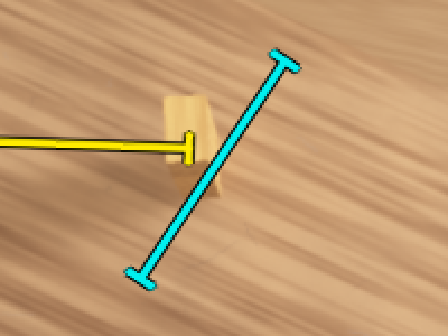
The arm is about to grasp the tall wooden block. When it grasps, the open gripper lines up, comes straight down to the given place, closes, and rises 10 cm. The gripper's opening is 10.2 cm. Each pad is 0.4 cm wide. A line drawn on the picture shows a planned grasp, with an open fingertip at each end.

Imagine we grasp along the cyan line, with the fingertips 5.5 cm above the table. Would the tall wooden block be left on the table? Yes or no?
Yes
